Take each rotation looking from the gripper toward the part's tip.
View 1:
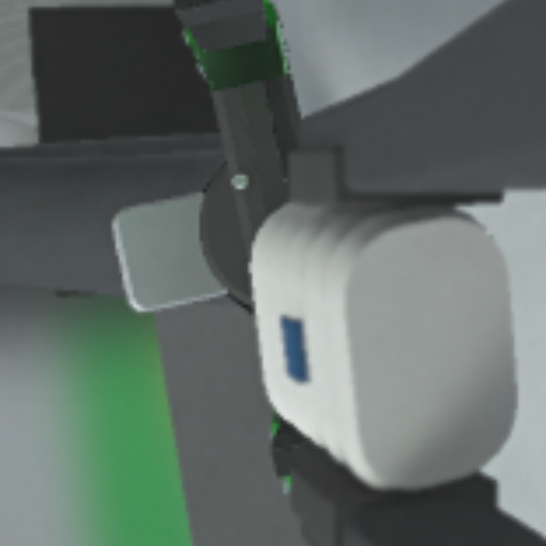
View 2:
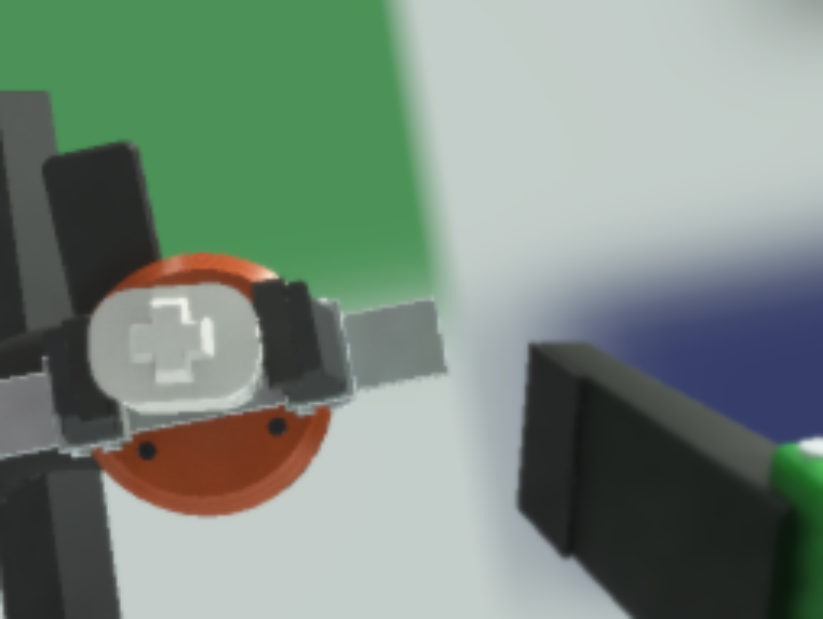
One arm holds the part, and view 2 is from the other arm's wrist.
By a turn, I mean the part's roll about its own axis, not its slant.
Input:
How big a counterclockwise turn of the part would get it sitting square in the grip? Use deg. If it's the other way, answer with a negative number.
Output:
-8
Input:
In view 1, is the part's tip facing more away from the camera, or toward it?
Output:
away
